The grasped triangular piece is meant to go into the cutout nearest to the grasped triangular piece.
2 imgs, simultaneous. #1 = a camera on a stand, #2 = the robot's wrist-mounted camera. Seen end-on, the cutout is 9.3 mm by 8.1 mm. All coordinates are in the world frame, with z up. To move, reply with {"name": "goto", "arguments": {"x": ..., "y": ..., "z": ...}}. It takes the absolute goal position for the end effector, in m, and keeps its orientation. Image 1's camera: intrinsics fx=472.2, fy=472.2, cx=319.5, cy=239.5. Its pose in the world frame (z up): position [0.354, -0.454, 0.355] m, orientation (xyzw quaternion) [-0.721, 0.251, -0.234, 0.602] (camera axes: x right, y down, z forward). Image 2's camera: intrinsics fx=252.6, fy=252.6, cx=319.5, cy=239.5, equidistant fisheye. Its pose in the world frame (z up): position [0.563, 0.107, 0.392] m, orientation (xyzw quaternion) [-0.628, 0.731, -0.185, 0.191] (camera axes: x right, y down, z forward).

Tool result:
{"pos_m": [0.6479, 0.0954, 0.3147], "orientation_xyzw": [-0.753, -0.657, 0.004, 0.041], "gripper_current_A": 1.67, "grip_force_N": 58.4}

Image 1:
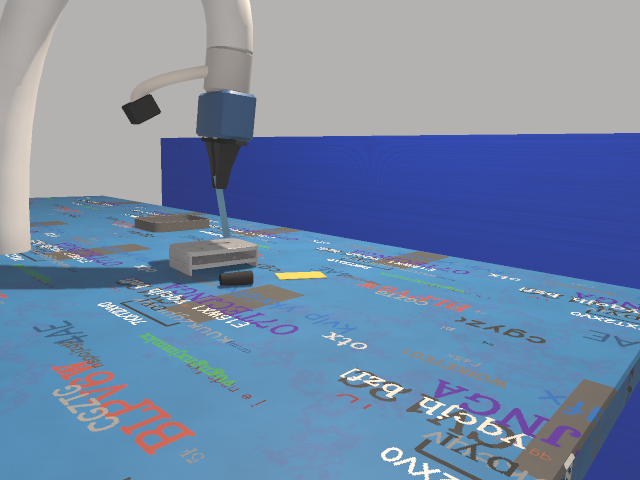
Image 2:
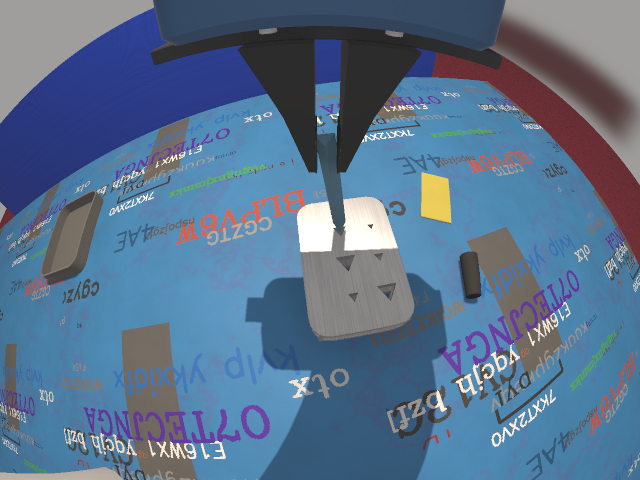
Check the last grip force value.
58.4 N
